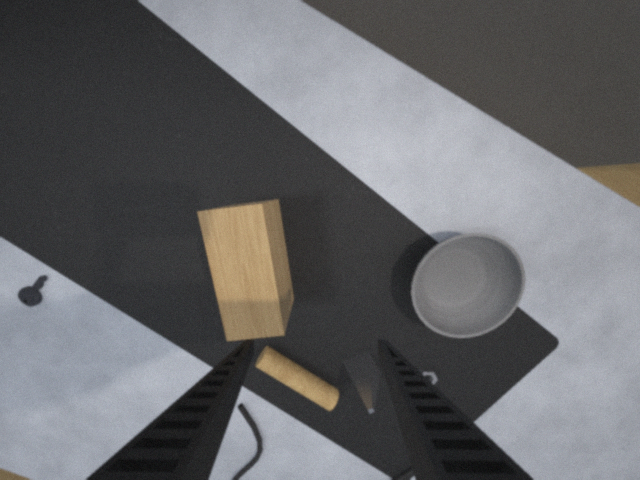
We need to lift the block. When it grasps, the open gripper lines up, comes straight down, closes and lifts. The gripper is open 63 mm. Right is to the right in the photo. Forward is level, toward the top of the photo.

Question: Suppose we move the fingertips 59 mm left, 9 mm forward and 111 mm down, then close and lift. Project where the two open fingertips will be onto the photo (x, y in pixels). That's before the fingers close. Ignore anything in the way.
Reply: [223, 262] and [289, 262]

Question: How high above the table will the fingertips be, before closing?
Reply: 21 mm

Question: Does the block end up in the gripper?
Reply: Yes

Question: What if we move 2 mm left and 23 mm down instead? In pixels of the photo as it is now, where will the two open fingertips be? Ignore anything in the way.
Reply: [260, 321] and [364, 321]

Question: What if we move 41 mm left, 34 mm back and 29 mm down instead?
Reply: [207, 363] and [302, 363]

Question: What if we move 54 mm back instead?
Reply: [259, 430] and [372, 431]

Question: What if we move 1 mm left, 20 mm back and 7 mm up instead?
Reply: [250, 389] and [376, 389]
